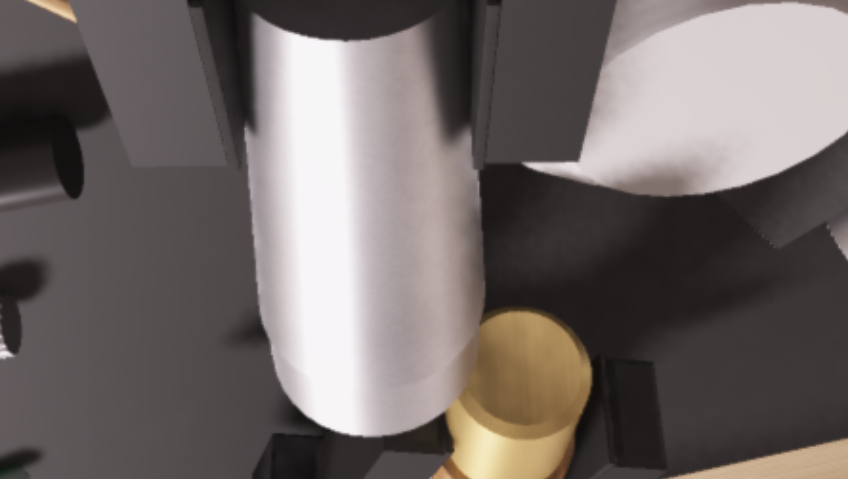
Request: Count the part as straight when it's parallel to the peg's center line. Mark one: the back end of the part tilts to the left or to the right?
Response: left
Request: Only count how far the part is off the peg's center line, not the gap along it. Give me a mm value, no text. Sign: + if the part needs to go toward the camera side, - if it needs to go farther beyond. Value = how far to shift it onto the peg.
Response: -6.0
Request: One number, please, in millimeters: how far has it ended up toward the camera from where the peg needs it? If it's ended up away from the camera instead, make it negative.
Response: +6.0 mm
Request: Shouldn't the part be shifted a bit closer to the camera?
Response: No
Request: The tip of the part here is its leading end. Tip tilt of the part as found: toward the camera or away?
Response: As found, the tip is tilted 8° toward the camera.
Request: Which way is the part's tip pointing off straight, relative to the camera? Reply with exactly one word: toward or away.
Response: toward
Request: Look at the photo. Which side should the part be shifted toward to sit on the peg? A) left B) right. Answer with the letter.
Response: B
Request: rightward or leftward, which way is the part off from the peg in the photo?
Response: leftward
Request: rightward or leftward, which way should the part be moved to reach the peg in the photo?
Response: rightward
